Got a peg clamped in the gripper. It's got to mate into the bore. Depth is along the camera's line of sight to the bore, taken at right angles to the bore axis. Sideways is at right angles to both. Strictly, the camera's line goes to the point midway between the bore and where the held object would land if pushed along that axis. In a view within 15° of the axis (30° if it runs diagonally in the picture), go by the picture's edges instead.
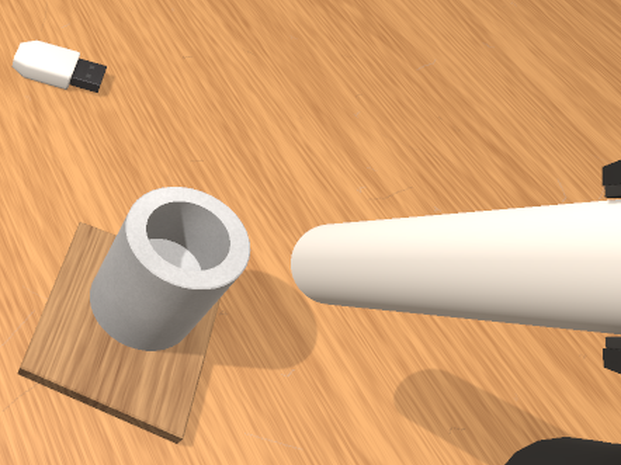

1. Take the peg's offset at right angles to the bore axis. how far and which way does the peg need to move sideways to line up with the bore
30 mm left

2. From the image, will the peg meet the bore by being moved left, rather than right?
Yes

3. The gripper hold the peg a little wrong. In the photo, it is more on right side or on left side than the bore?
Right side

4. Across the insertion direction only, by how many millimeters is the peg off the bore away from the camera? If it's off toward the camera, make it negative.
-2 mm

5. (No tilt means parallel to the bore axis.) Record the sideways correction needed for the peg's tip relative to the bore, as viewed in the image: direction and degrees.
Right, 21°

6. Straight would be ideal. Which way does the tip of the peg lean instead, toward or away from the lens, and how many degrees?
Away from the lens, 23°
